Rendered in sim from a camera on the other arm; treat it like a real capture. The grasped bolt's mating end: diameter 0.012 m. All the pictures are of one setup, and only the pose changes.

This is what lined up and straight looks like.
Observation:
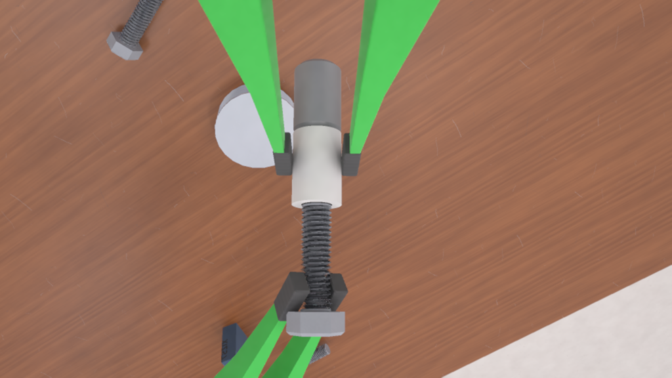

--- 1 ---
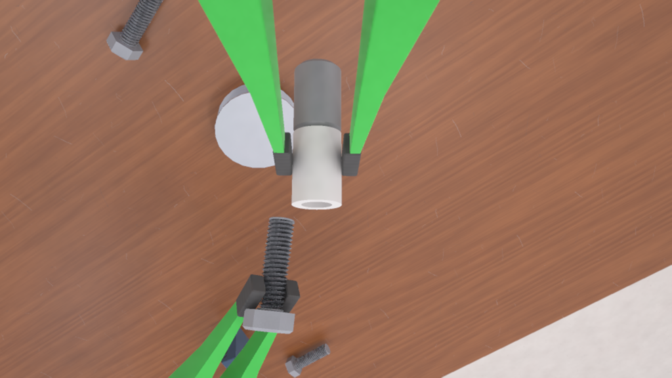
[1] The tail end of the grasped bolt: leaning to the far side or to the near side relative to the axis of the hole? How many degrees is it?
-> near side, 2°
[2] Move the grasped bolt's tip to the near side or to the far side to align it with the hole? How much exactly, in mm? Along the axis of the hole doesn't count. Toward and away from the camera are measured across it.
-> near side, 31.6 mm
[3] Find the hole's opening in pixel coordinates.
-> (316,204)
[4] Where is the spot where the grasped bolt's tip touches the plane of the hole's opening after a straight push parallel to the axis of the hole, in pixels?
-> (282,218)

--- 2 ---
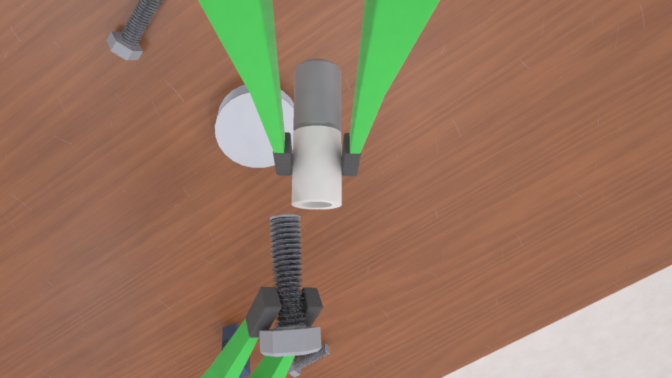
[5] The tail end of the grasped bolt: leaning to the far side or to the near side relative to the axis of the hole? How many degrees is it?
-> 0°
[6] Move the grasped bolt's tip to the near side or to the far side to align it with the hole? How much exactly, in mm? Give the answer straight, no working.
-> far side, 6.4 mm
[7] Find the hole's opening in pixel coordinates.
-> (316,204)
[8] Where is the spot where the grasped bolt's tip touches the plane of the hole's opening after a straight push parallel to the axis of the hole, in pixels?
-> (285,201)

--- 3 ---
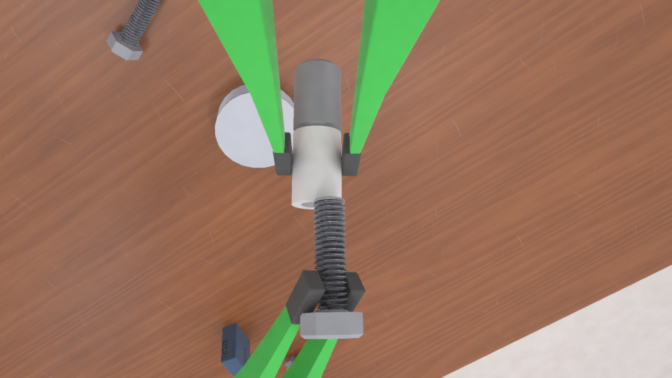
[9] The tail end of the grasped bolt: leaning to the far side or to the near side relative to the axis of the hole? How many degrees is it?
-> near side, 3°
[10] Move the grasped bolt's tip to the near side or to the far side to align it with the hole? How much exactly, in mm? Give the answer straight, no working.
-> far side, 11.1 mm
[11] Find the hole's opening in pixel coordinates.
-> (316,204)
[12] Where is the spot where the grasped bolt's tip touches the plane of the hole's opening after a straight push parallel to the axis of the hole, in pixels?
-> (329,199)

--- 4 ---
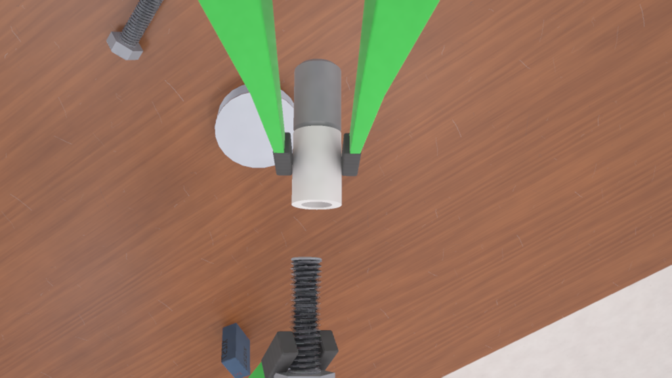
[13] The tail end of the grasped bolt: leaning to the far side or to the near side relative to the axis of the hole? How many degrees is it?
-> 0°
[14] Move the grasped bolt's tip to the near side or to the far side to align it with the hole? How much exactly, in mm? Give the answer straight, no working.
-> far side, 3.2 mm
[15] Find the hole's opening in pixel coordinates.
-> (316,204)
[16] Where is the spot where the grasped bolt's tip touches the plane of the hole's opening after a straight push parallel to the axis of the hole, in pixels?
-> (307,203)

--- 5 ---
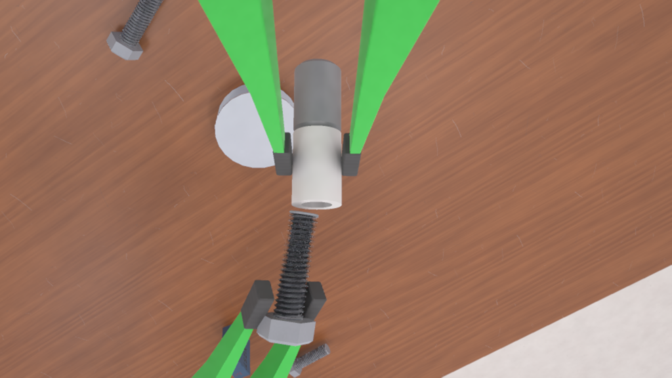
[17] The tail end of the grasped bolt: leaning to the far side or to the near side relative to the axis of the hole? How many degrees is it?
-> far side, 7°
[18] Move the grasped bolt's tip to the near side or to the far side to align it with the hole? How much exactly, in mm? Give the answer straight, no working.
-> near side, 0.5 mm
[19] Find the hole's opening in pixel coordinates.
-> (316,204)
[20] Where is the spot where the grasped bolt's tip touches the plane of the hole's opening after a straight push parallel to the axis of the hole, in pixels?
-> (304,204)

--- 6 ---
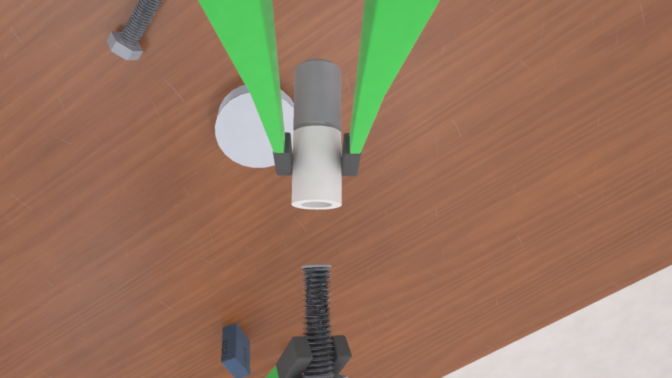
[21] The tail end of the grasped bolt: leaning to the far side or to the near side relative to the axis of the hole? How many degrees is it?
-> 0°
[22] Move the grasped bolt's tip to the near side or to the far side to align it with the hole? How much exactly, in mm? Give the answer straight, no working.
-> near side, 2.5 mm
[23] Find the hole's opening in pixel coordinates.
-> (316,204)
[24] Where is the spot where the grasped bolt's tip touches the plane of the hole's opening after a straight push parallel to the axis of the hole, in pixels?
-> (317,206)

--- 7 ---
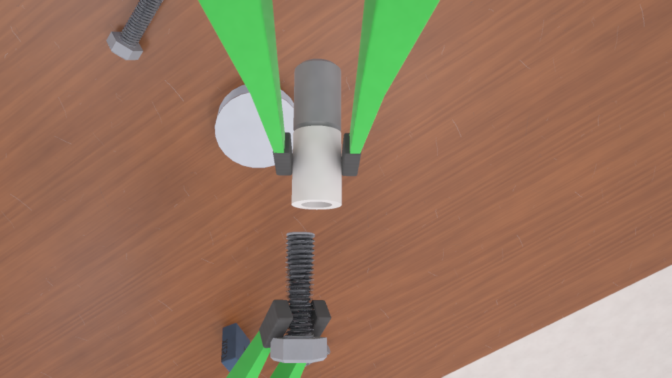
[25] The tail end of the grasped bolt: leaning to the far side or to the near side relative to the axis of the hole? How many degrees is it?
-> 0°
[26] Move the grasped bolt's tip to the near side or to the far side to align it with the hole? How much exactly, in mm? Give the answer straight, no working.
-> near side, 10.0 mm
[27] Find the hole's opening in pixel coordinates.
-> (316,204)
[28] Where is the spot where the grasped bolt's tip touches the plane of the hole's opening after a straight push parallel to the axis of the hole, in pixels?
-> (300,209)
